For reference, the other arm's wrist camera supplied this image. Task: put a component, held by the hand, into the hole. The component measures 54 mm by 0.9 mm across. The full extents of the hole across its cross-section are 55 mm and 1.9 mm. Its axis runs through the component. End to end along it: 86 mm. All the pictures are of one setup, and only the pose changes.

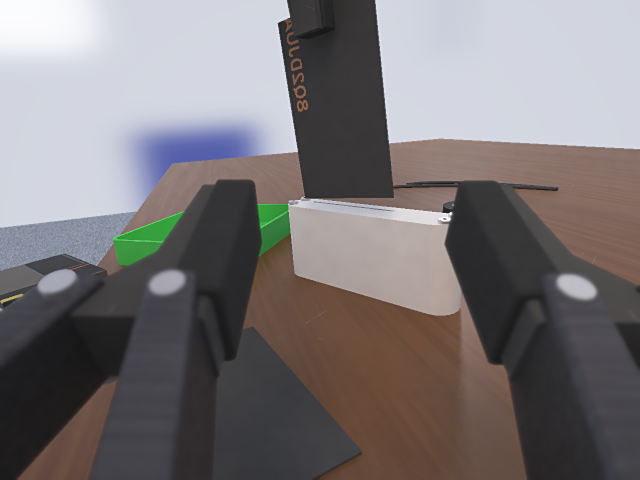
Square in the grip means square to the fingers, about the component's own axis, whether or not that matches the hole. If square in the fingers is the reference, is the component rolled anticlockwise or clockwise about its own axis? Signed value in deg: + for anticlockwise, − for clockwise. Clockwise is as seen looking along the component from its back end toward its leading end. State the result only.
0.0

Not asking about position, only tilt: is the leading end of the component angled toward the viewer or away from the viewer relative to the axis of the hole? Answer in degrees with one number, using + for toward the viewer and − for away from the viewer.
1.5

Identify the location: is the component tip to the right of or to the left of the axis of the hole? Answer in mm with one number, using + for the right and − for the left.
-2
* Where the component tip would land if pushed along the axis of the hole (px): [346, 215]

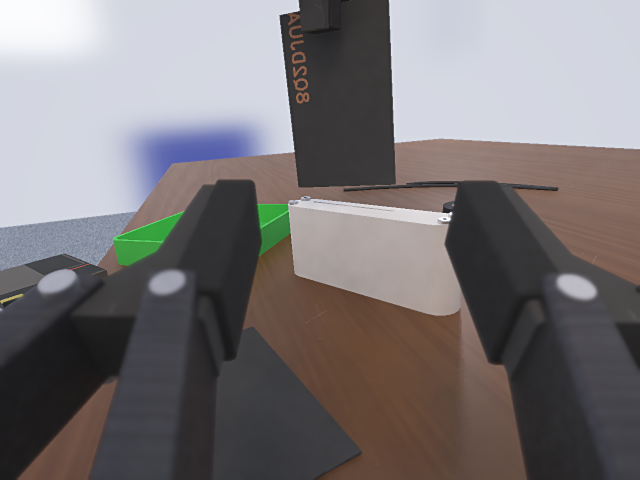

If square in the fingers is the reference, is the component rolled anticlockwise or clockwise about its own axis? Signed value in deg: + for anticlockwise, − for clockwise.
19.7

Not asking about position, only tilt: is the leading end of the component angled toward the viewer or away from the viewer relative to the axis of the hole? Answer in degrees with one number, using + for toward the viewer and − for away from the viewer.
-0.2

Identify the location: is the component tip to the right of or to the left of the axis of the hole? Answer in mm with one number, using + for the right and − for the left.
-2
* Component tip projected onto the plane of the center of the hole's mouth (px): [346, 207]

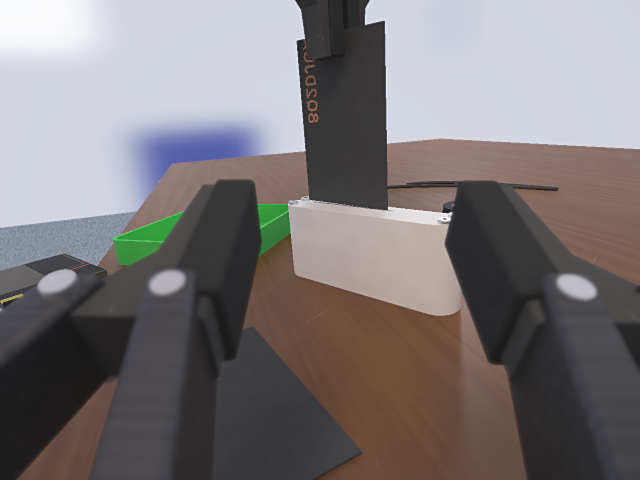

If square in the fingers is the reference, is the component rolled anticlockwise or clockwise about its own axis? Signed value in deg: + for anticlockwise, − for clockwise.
9.8

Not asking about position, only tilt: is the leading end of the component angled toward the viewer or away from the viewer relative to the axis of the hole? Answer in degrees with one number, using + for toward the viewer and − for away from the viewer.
-1.5

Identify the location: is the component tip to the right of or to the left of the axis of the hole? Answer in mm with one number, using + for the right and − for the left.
-3
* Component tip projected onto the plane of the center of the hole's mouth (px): [345, 205]

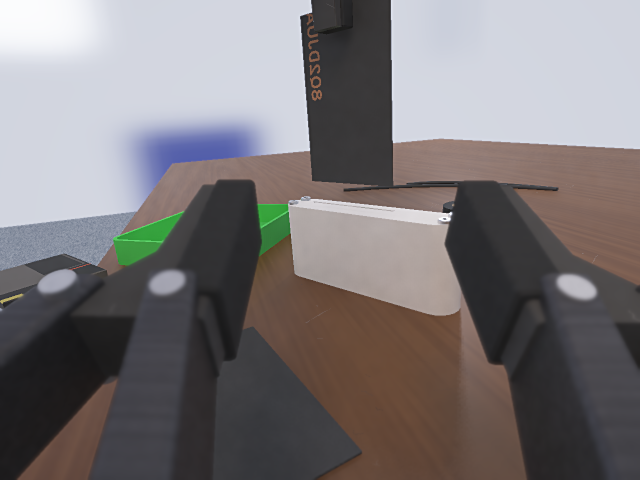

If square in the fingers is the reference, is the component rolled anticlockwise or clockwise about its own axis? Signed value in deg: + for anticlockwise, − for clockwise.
0.0

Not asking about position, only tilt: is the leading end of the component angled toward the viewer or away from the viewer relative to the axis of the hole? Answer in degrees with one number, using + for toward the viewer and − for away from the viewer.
0.0

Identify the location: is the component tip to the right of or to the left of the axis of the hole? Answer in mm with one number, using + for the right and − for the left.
0
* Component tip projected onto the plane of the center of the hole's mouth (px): [350, 206]

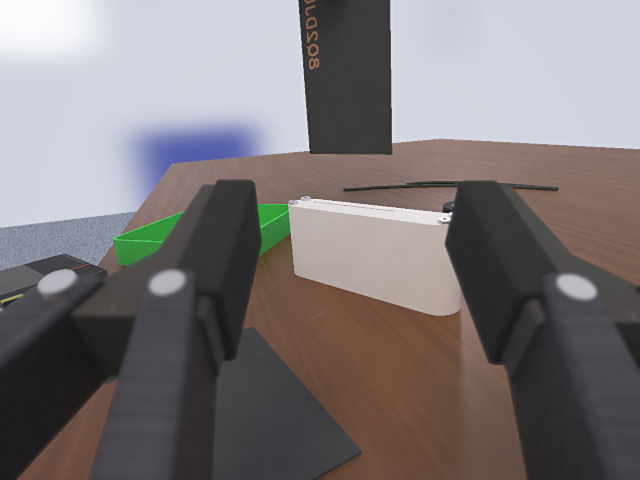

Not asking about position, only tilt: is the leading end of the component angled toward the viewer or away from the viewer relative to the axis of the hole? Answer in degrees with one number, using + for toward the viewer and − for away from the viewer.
0.0

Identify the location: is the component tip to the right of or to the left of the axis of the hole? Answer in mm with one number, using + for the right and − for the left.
0
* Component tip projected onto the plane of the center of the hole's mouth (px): [349, 206]

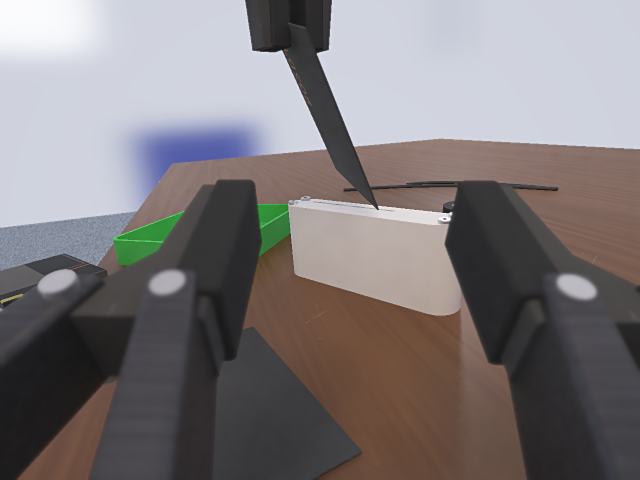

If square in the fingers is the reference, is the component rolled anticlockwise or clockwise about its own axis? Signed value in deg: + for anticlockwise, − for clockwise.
-8.7

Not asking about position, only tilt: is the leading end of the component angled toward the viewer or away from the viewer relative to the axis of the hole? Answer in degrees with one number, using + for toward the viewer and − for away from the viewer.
-24.9

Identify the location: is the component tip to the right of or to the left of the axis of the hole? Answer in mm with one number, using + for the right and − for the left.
3
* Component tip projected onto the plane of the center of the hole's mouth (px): [356, 206]

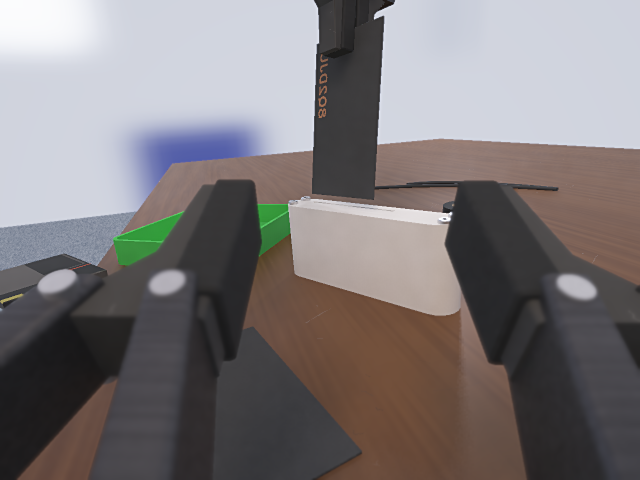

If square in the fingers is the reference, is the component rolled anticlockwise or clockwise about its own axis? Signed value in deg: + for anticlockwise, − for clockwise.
0.0

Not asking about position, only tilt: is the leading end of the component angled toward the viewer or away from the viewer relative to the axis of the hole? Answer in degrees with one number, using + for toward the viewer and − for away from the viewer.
8.5

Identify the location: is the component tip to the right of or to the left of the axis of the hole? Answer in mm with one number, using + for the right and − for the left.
-6
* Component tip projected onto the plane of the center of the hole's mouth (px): [340, 204]

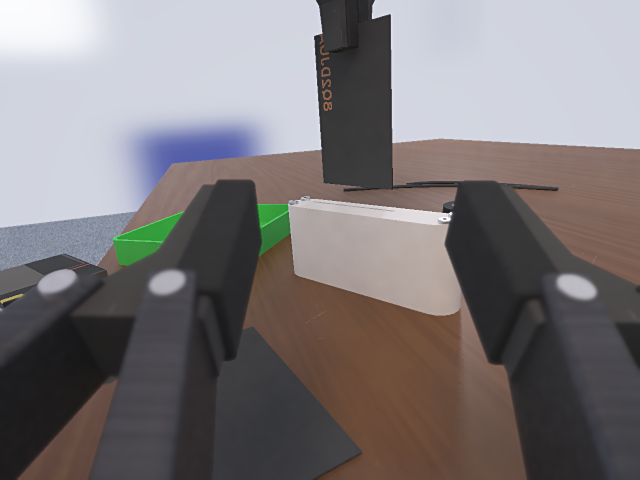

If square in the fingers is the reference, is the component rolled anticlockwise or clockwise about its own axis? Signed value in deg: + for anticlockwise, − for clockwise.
0.0

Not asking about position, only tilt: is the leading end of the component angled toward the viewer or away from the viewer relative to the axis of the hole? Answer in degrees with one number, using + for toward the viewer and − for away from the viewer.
0.0

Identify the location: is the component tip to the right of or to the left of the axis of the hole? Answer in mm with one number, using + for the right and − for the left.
3
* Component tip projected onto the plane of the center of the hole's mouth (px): [356, 197]
